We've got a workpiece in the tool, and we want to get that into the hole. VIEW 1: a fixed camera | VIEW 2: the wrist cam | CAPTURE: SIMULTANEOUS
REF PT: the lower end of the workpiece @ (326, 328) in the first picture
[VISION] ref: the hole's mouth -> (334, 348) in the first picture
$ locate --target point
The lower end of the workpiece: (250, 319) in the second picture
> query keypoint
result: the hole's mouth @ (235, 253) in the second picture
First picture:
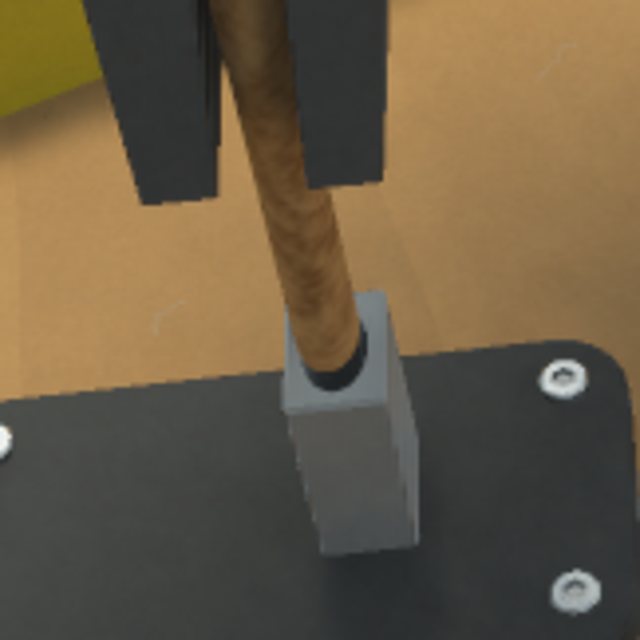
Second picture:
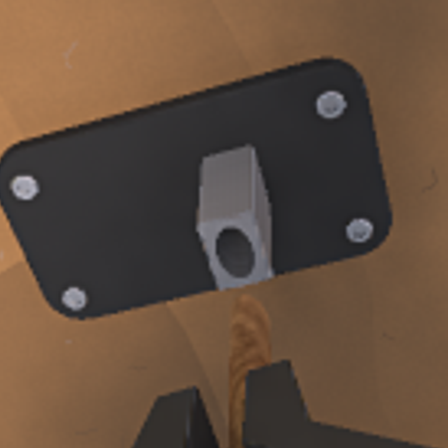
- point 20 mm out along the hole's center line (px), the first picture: (295, 187)
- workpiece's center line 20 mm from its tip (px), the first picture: (286, 159)
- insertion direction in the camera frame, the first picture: [-0.01, 0.69, 0.72]
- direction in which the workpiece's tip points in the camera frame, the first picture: [-0.01, 0.69, 0.72]
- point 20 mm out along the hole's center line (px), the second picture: (233, 337)
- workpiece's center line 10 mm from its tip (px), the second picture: (250, 364)
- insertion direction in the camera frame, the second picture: [0.04, -0.66, 0.75]
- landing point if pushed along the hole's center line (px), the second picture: (250, 282)
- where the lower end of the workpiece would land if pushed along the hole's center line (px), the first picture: (344, 400)

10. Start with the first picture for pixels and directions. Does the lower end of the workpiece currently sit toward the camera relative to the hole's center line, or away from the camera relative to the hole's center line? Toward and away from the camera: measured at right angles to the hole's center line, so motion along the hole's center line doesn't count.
toward

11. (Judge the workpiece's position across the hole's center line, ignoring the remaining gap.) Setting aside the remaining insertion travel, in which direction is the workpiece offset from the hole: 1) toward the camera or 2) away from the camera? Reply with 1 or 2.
1

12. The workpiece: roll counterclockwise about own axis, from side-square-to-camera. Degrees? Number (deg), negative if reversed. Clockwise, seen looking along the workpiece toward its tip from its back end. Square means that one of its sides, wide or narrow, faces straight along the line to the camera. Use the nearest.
-8
